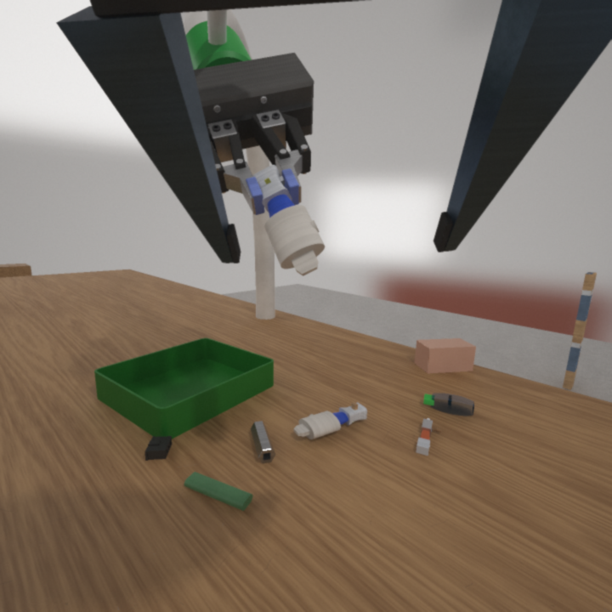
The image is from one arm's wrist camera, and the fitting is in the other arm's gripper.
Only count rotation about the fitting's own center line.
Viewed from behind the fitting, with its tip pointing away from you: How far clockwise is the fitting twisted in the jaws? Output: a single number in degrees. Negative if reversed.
18
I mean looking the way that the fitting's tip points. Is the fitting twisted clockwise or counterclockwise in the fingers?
Clockwise
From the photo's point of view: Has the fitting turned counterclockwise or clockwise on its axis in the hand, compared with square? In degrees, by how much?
Counterclockwise, 18 degrees
